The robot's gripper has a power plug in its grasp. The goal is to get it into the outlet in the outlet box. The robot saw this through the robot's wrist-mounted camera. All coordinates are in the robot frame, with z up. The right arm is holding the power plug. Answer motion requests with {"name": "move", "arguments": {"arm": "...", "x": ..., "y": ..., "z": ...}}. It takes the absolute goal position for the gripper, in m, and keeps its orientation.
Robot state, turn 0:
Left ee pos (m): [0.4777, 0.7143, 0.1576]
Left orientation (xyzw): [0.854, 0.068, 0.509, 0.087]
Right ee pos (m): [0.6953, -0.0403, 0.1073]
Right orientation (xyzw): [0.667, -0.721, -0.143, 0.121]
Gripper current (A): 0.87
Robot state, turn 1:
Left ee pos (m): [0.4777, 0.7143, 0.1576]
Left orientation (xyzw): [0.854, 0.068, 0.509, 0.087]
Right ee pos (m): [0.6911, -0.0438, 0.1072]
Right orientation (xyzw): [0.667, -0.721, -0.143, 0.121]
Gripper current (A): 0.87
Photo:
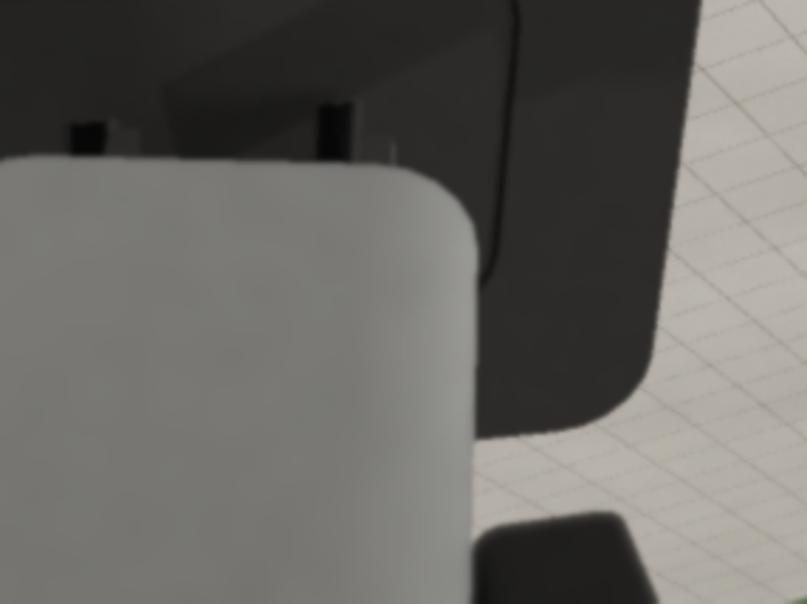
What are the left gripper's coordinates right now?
[0.4777, 0.7143, 0.1576]
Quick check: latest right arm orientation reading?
[0.667, -0.721, -0.143, 0.121]
